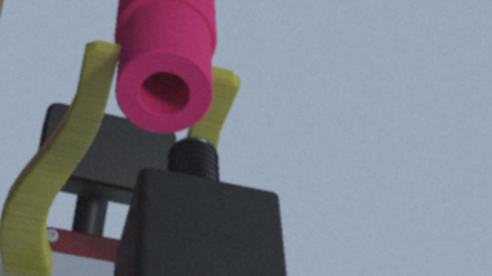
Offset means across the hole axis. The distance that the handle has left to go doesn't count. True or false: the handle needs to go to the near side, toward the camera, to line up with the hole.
False

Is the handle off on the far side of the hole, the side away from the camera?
No

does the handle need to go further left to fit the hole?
yes

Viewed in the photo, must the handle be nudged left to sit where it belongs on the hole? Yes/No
Yes
